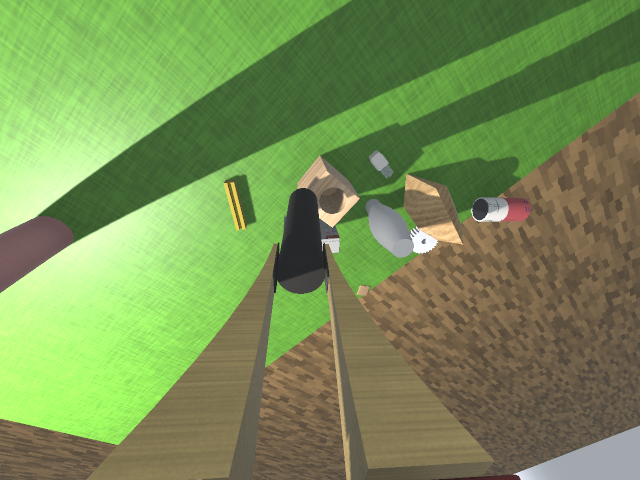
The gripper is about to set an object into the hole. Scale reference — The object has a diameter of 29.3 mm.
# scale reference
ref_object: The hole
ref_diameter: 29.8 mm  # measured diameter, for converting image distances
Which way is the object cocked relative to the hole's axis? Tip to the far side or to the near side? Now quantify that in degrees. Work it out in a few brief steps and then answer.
Tip at (303, 201)
50 mm back along its center line: (302, 222)
If it were straight, that would be at (306, 223)
The difference has a component of 2.3 px to the near side
At about 1.04 px/mm, that's 2.3 / 1.04 = 2.2 mm
Its back end leans asin(2.2 / 50) = 3° that way, so its tip points to the far side
So: 3° to the far side
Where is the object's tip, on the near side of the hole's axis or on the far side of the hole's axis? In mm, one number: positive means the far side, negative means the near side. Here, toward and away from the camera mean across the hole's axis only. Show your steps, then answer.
Tip at (303, 201), hole at (333, 201)
Gap along the axis ≈ 1.1 mm
Pushed straight in, it lands at (303, 201)
Its miss has a component of 7.4 px to the near side
Scale that way ≈ 0.89 px/mm
Offset = 7.4 / 0.89 = 8.3 mm
So: -8.3
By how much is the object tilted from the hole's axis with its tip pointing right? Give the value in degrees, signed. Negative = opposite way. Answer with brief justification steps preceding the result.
Tip at (303, 201)
50 mm back along its center line: (302, 222)
If it were straight, that would be at (306, 223)
The difference has a component of 2.8 px left
At about 1.15 px/mm, that's 2.8 / 1.15 = 2.4 mm
Its back end leans asin(2.4 / 50) = 3° that way, so its tip points right
So: 3
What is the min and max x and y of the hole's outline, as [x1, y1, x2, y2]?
[319, 187, 346, 213]
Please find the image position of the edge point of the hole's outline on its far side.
(335, 213)
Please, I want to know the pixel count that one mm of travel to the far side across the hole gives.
0.9
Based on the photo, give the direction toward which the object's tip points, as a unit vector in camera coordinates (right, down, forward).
[-0.05, -0.48, 0.87]
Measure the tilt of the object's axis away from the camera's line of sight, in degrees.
20
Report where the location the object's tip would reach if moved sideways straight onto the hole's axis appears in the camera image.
(333, 201)
